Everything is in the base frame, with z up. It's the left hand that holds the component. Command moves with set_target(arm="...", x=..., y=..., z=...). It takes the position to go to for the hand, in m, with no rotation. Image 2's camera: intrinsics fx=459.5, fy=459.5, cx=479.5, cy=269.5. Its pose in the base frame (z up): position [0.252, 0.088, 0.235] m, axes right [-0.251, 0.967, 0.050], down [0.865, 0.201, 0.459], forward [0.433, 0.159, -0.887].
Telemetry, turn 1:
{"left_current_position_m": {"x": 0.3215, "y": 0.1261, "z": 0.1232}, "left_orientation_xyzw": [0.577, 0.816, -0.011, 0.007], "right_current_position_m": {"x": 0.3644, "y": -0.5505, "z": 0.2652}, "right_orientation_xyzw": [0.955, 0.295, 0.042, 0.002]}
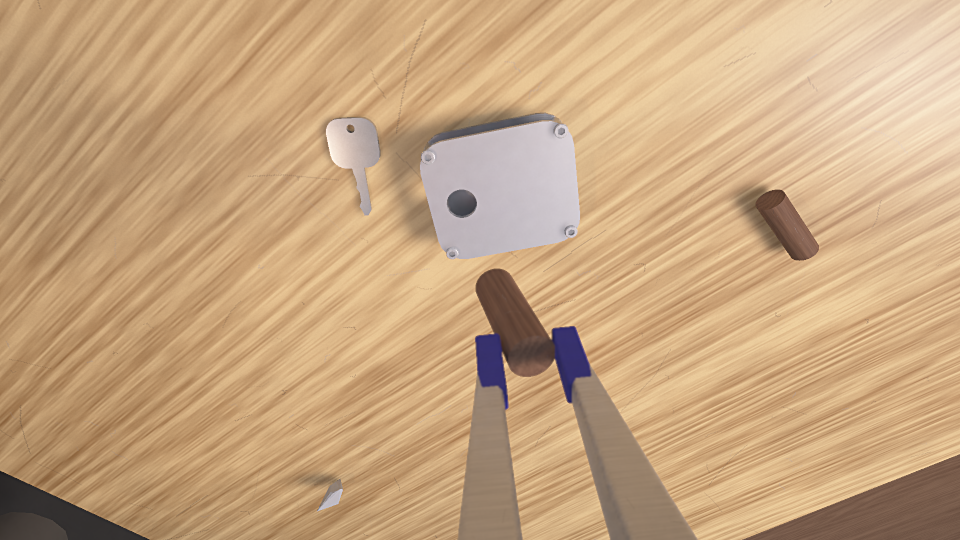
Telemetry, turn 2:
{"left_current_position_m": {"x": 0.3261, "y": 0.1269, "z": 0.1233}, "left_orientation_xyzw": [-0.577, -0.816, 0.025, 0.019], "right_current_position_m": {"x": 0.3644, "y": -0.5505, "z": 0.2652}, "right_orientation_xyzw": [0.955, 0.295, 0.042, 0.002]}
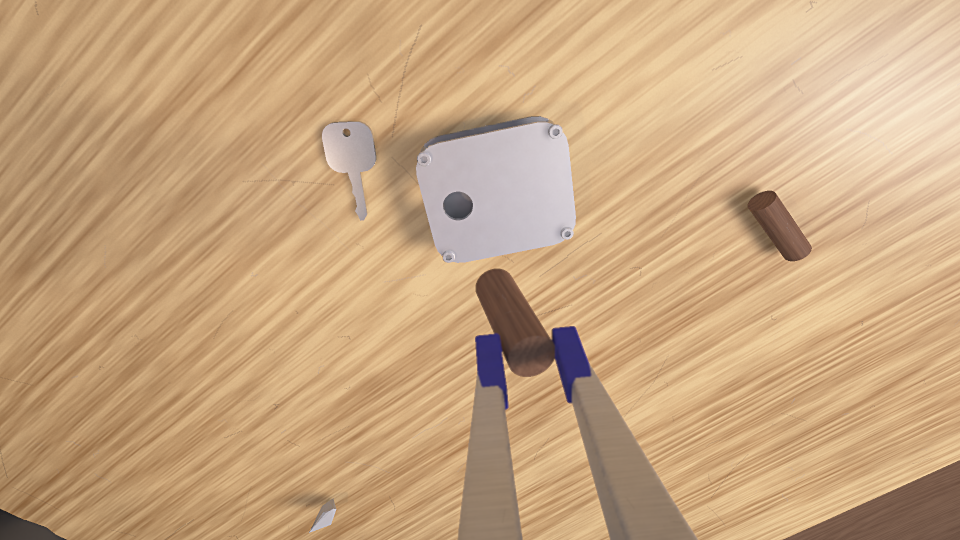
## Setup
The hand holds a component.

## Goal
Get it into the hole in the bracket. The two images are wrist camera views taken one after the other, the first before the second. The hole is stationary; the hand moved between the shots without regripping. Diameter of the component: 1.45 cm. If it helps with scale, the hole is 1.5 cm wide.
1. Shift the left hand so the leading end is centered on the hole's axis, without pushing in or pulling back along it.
set_target(arm="left", x=0.3232, y=0.1130, z=0.1233)

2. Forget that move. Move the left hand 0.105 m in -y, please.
set_target(arm="left", x=0.3261, y=0.0219, z=0.1233)
